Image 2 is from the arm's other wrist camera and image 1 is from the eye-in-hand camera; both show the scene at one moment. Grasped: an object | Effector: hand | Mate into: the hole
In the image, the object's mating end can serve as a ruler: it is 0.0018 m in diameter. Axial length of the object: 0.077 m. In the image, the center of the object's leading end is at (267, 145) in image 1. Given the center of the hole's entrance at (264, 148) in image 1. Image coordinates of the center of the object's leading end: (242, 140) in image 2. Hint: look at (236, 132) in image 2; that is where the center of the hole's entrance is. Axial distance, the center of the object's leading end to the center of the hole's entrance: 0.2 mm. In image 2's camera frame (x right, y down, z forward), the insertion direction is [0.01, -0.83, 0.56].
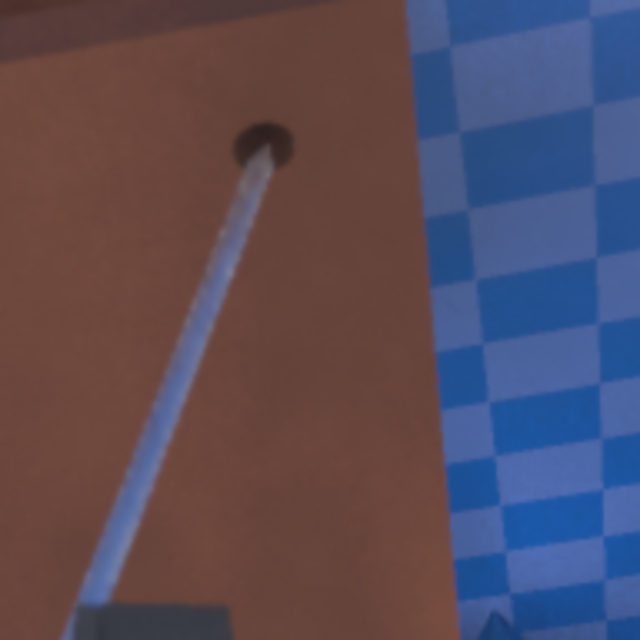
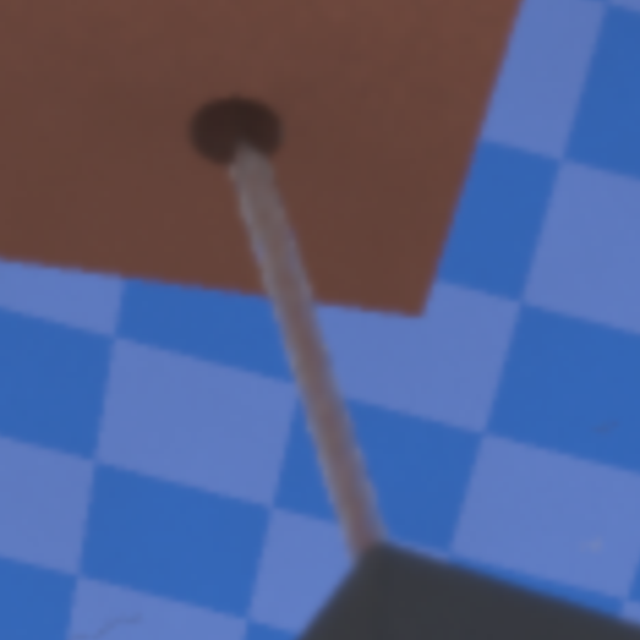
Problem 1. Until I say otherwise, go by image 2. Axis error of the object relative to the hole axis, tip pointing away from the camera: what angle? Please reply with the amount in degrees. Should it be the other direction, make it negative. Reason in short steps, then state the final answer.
Tip at (242, 140)
30 mm back along its center line: (354, 502)
If it were straight, that would be at (230, 629)
The difference has a component of 105.9 px toward the camera
At about 14.5 px/mm, that's 105.9 / 14.5 = 7.3 mm
Its back end leans asin(7.3 / 30) = 14° that way, so its tip points away from the camera
Answer: 14

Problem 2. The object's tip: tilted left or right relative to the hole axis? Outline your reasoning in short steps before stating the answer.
Tip at (242, 140)
30 mm back along its center line: (354, 502)
If it were straight, that would be at (230, 629)
The difference has a component of 118.4 px right
At about 23.04 px/mm, that's 118.4 / 23.04 = 5.1 mm
Its back end leans asin(5.1 / 30) = 10° that way, so its tip points left
Answer: Left
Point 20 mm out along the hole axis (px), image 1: (282, 341)
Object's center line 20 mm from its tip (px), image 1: (203, 314)
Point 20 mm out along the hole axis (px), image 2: (228, 447)
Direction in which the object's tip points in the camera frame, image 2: [-0.17, -0.66, 0.73]
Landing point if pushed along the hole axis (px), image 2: (242, 138)
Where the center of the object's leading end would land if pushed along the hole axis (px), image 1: (267, 143)
